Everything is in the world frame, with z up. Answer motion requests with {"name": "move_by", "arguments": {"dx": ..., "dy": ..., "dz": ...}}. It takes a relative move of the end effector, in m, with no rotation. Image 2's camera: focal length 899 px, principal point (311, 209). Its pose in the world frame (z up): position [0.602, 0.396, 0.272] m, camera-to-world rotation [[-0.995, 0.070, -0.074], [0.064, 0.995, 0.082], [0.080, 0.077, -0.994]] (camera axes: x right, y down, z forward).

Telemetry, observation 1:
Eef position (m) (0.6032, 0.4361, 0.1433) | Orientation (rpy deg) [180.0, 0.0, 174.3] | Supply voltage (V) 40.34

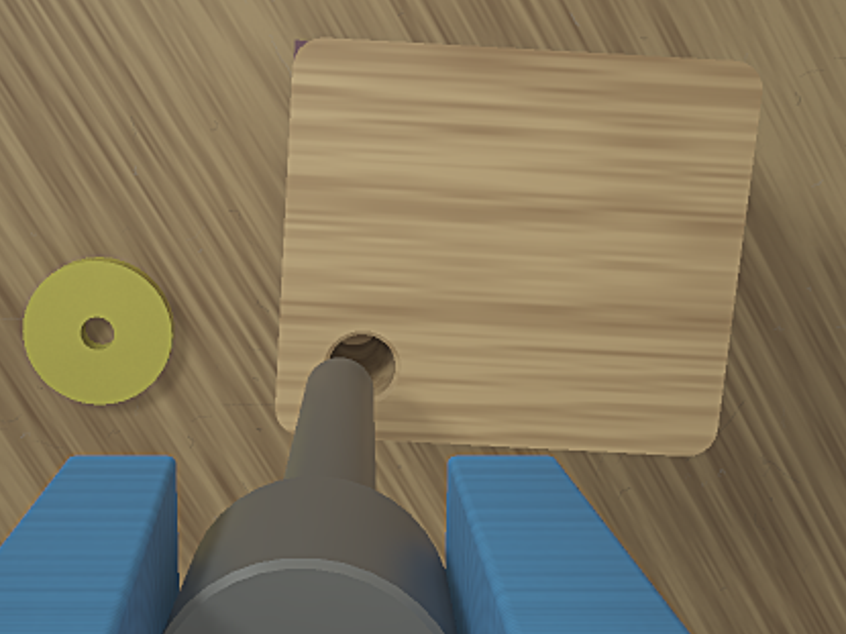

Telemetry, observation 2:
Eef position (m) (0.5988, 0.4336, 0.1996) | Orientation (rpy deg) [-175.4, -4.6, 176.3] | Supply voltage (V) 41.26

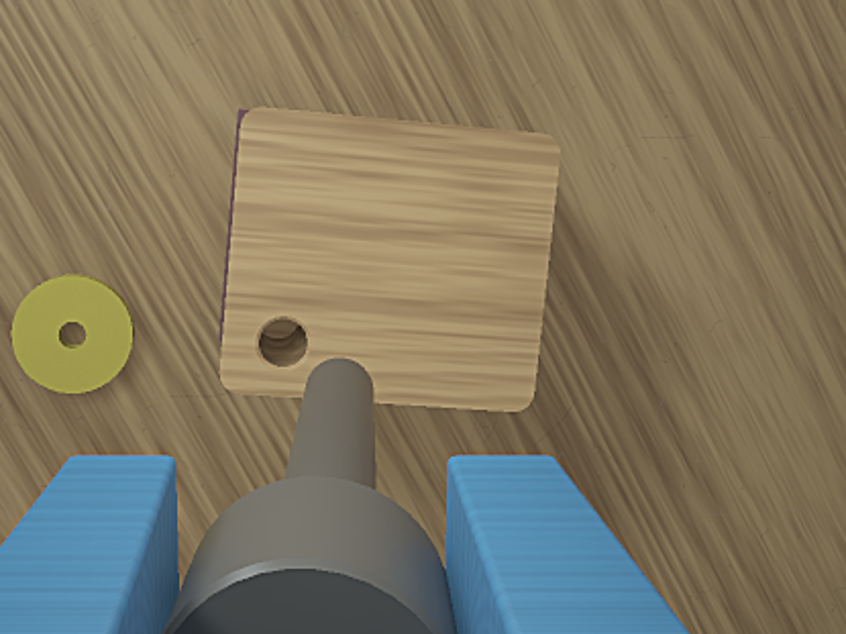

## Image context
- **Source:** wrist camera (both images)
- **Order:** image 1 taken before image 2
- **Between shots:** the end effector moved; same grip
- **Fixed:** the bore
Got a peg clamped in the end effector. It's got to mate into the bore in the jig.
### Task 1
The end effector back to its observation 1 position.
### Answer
{"name": "move_by", "arguments": {"dx": 0.0044, "dy": 0.0025, "dz": -0.0563}}
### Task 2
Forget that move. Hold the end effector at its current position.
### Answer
{"name": "move_by", "arguments": {"dx": 0.0000, "dy": 0.0000, "dz": 0.0000}}
